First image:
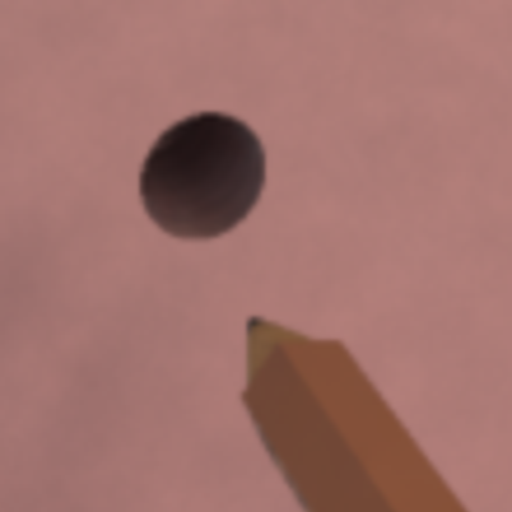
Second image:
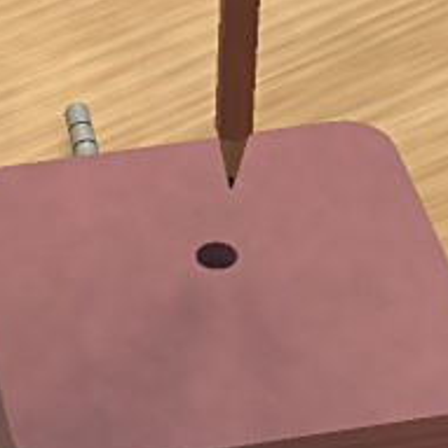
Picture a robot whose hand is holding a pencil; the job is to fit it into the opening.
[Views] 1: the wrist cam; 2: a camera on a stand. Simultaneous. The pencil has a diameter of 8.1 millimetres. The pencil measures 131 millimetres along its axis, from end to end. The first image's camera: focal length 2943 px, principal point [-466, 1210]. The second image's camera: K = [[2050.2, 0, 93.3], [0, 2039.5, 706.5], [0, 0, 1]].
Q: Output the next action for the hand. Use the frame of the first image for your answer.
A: Move the pencil 3.9 mm up in the image. Then slide it straight in.
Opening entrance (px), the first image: [202, 177]
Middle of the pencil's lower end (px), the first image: [253, 322]
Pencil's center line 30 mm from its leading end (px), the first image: [361, 482]
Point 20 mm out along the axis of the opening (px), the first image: [262, 259]
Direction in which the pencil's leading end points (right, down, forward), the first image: [-0.02, -0.57, 0.82]
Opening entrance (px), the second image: [216, 255]
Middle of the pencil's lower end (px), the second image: [230, 187]
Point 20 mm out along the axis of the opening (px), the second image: [219, 182]
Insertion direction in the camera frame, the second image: [0.02, 0.60, 0.80]
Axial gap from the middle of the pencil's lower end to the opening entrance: 21.3 mm
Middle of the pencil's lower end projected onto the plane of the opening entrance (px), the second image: [227, 265]
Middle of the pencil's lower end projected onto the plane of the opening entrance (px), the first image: [190, 230]
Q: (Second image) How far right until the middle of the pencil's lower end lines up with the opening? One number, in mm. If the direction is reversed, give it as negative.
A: -2.4
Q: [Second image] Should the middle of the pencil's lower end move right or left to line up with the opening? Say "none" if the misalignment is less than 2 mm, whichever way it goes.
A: Left
